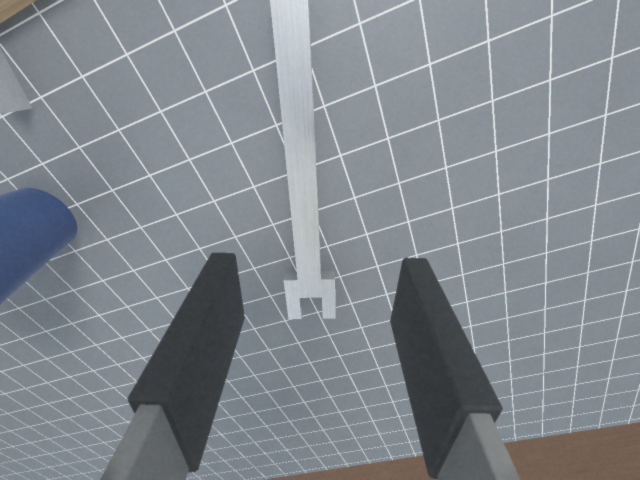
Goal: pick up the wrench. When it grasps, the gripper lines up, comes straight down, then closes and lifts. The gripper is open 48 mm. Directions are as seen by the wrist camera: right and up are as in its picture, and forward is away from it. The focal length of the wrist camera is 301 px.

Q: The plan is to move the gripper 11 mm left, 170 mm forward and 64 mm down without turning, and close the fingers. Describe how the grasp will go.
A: The fingers miss it, and close on air.

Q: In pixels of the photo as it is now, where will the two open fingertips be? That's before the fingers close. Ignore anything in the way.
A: (279, 329) and (334, 331)

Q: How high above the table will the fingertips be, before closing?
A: 5 mm
